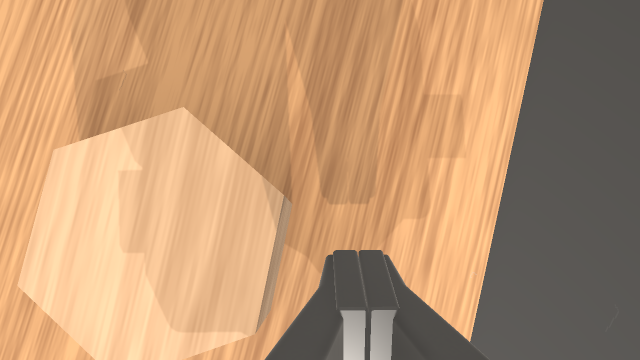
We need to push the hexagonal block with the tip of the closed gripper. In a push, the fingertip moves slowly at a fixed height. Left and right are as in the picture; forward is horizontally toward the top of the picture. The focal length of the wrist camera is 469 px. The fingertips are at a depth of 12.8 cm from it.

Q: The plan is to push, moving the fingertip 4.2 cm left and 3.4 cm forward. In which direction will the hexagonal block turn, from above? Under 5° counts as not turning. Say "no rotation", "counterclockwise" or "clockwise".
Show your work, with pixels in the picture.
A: The push goes from [356, 292] to [205, 169].
In the picture, it goes mostly left.
The center of mass is at [174, 239]. Projected to the push's height, it's at [169, 239].
The push's line passes above the center of mass.
Pushing left, above the center of mass, turns it counterclockwise.
Answer: counterclockwise
